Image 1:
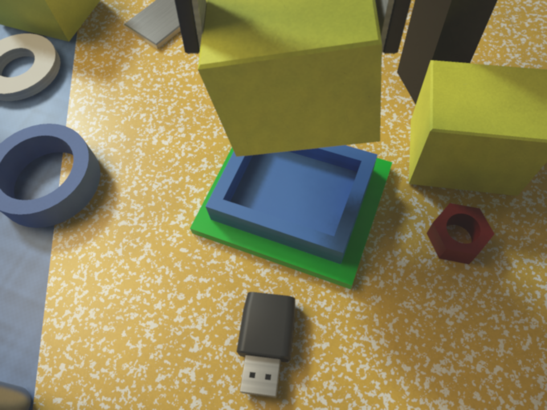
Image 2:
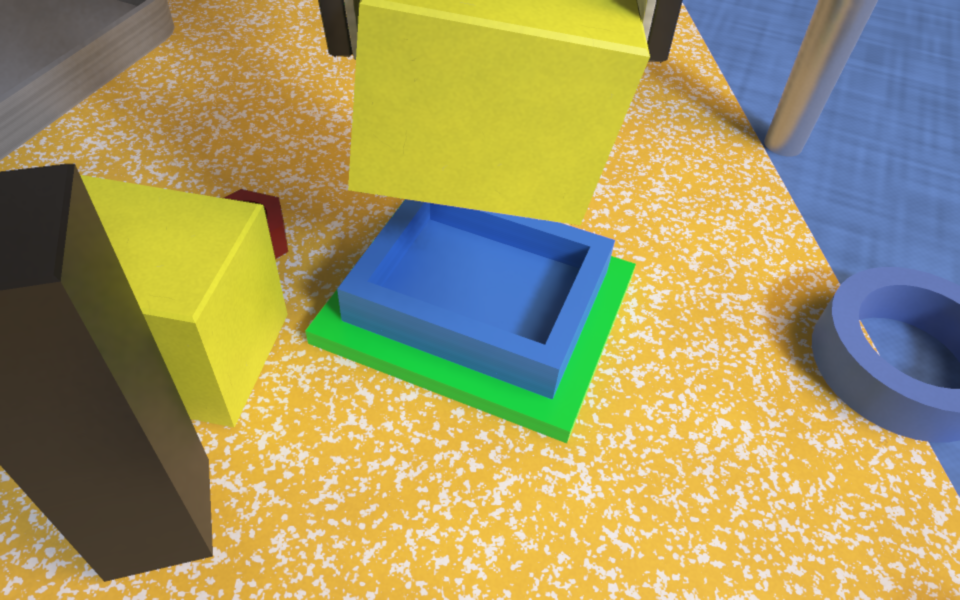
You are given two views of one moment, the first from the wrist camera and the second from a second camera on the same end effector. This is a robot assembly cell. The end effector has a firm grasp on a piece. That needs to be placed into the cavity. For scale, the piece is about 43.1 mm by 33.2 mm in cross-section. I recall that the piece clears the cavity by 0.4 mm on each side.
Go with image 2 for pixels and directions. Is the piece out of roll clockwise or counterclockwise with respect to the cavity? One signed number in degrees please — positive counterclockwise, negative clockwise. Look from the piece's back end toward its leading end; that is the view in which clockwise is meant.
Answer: 22
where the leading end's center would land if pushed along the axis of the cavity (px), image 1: (304, 168)
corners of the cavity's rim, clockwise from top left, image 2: (429, 194), (590, 246), (545, 345), (367, 281)
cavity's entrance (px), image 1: (293, 179)
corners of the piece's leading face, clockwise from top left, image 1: (243, 80), (367, 63), (377, 141), (239, 155)
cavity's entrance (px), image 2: (482, 263)
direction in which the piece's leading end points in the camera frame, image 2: [-0.18, 0.62, 0.77]
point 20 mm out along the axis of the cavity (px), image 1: (292, 150)
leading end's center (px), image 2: (469, 152)

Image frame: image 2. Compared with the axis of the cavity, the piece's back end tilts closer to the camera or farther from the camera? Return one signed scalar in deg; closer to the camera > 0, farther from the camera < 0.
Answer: 2

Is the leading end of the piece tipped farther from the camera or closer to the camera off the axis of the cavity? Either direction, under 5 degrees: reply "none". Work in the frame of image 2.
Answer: none

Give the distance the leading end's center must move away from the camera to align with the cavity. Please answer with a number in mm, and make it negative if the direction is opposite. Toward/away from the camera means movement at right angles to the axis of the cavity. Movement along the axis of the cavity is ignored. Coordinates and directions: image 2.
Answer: 4.9

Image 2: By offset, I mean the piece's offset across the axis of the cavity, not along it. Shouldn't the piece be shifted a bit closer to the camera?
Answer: No
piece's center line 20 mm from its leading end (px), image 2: (488, 65)
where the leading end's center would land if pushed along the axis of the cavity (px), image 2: (462, 277)

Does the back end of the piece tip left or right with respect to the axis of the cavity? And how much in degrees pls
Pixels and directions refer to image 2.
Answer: 8 degrees right

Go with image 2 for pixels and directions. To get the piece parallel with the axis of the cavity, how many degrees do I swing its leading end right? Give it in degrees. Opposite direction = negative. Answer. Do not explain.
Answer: 8
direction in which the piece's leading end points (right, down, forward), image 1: [0.18, 0.48, 0.86]
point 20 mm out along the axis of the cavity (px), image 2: (487, 199)
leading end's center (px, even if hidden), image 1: (305, 108)

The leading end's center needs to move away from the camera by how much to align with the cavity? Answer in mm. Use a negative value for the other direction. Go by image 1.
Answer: -4.9

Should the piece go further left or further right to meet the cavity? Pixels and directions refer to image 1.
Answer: left

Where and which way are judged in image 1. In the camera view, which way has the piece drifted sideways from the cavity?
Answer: To the right
